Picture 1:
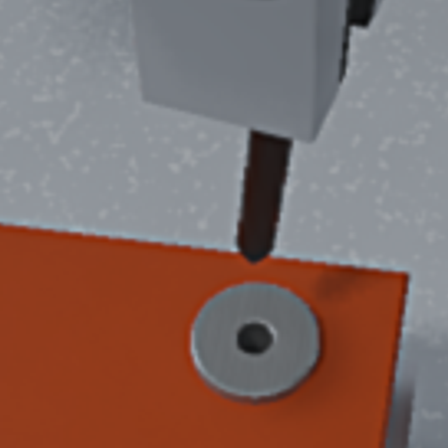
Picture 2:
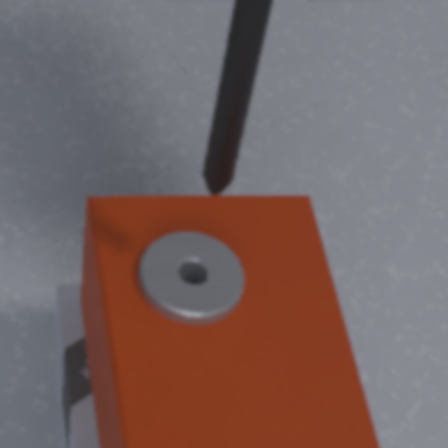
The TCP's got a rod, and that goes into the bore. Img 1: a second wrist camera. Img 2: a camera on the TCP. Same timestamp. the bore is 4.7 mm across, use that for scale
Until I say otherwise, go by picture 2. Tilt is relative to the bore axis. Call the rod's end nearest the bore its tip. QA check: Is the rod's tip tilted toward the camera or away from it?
The tip is tilted 6.2° toward the camera.
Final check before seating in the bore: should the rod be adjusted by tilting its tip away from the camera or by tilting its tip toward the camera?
It should be adjusted by tilting its tip 6.2° away from the camera.
